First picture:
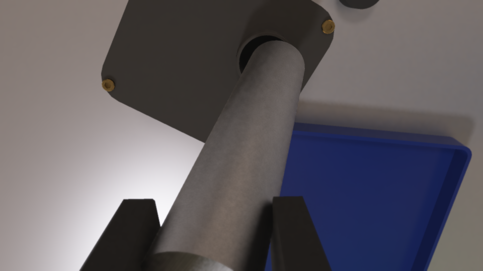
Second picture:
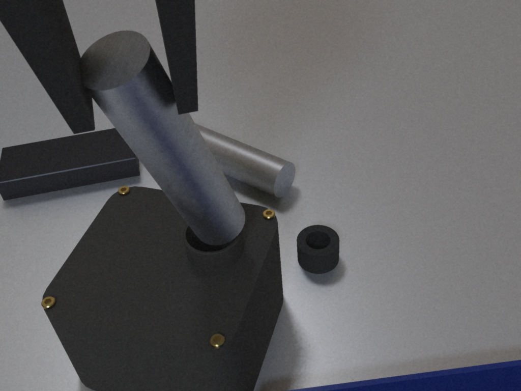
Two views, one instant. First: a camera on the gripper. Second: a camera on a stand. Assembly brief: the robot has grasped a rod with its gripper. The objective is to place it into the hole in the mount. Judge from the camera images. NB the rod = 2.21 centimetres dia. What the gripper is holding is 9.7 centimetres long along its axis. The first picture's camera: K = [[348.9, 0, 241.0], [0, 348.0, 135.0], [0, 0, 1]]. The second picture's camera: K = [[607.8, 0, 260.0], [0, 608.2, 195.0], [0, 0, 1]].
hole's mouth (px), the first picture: [266, 63]
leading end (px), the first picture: [276, 67]
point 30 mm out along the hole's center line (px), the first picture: [272, 80]
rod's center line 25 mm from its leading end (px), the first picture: [265, 97]
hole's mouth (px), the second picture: [212, 231]
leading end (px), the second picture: [219, 221]
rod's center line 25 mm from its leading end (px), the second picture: [199, 190]
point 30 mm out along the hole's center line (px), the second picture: [202, 177]
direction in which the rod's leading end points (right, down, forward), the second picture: [0.25, 0.50, 0.83]
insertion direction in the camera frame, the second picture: [0.07, 0.73, 0.68]
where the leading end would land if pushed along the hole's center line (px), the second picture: [221, 231]
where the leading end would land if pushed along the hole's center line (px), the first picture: [275, 64]

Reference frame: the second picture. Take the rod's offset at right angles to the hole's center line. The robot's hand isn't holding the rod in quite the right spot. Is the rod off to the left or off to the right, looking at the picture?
It's off to the right.

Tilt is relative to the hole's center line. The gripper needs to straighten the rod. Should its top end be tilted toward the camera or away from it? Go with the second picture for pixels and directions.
away

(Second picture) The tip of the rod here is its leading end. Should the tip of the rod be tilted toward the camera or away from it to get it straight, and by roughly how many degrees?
Toward the camera, 14°

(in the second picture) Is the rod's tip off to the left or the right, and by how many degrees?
The right, 13°
